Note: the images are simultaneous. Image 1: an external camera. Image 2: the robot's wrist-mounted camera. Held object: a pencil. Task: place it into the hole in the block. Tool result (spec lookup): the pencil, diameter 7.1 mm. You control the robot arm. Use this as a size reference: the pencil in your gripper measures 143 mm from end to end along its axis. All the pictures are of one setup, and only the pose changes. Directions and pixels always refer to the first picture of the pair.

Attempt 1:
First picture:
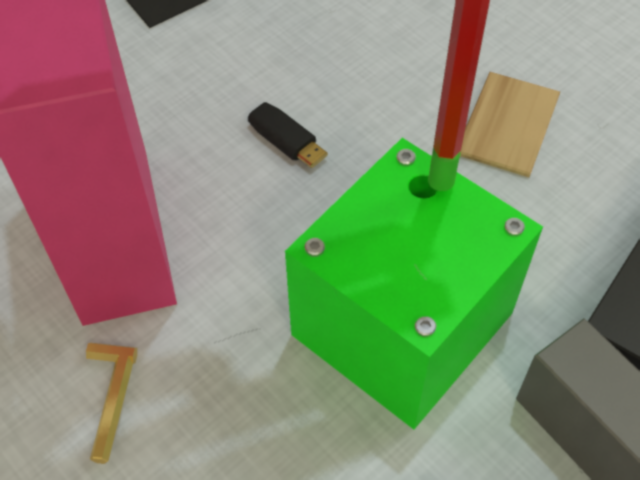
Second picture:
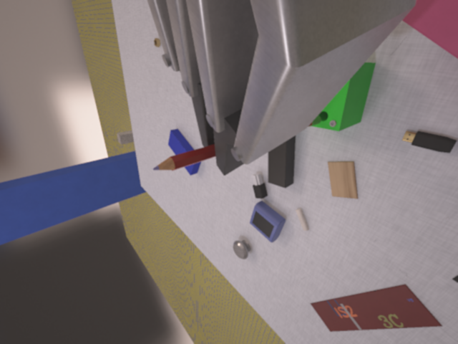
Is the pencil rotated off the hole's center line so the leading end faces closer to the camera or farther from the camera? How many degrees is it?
0 degrees
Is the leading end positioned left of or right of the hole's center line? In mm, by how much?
right, 4.6 mm

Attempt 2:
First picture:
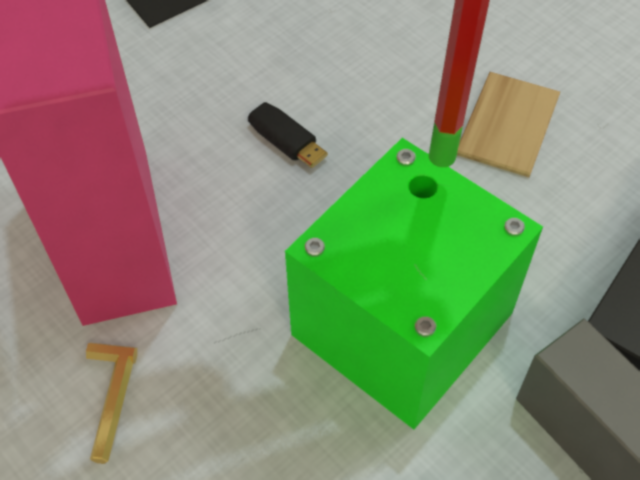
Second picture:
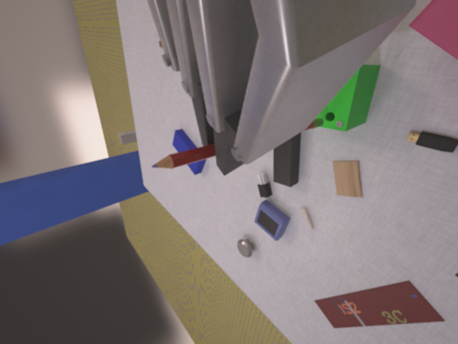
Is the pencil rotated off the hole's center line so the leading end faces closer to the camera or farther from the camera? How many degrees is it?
farther, 2 degrees
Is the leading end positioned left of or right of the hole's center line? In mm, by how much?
right, 3.7 mm

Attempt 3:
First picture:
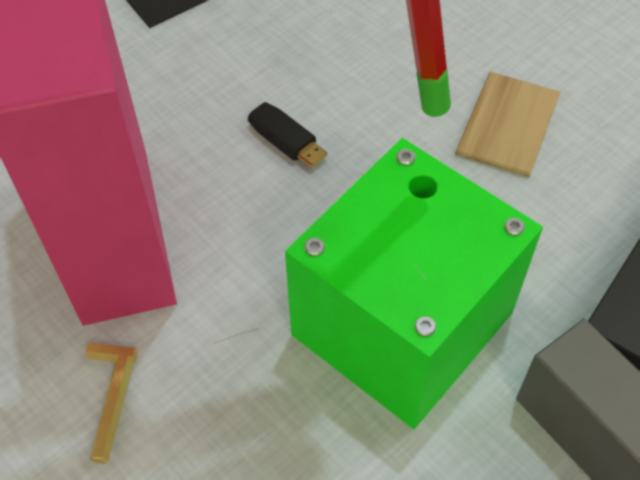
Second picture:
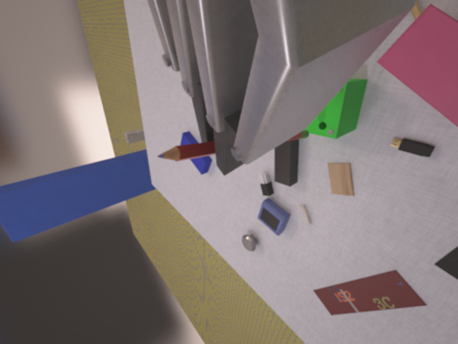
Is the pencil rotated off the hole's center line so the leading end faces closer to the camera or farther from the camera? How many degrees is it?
farther, 5 degrees
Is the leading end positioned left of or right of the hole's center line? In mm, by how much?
right, 0.5 mm
